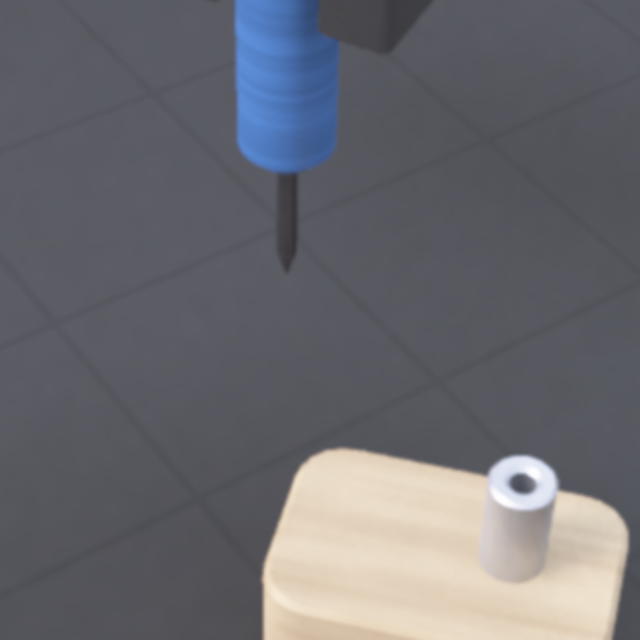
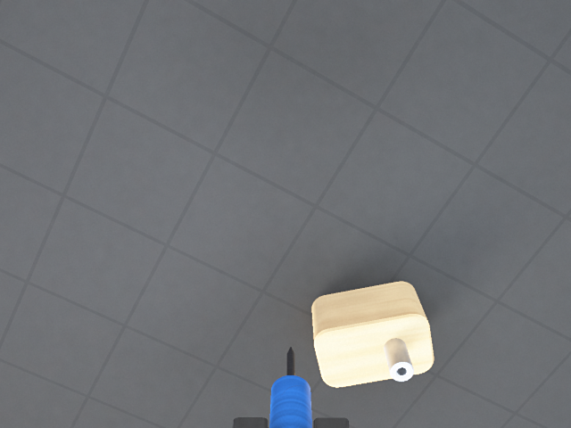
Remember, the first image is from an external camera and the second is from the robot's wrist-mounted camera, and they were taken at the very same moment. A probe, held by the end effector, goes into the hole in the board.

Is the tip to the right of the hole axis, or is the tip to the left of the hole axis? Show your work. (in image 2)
Tip at [290, 347], hole at [402, 372]
Gap along the axis ≈ 4.6 mm
Pushed straight in, it lands at [290, 338]
Its miss has a component of 105.0 px left
Scale that way ≈ 3.11 px/mm
Offset = 105.0 / 3.11 = 33.8 mm
Answer: left
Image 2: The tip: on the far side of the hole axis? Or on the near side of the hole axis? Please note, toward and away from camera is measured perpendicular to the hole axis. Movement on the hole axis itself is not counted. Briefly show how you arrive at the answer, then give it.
Image 2: tip at [290, 347], hole at [402, 372]
Image 1: tip at [286, 273], hole at [523, 480]
Let g be the gap along the axis, d the offset away from image 2's camera, and s the offset to the right in image 2
s ≈ -33.7 mm
In image 2 it looks -15.1 mm out along the axis: 0.64 g + 0.76 d + 0.11 s = -15.1
In image 1 it looks 20.0 mm out along the axis: 0.66 g - 0.74 d - 0.08 s = 20.0
Solving: g = 4.8 mm, d = -19.1 mm
Answer: near side
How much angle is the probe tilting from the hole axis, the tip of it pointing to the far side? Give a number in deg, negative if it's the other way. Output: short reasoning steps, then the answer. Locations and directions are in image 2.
Tip at [290, 347]
30 mm back along its center line: [290, 417]
If it were straight, that would be at [290, 417]
The difference has a component of 0.0 px to the far side
At about 3.04 px/mm, that's 0.0 / 3.04 = 0.0 mm
Its tail end leans asin(0.0 / 30) = 0° that way
Answer: 0
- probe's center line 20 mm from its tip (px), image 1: [287, 139]
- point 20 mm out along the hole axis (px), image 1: [542, 352]
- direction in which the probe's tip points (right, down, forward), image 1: [-0.04, 0.69, 0.72]
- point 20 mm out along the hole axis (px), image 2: [415, 417]
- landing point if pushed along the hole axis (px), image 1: [286, 301]
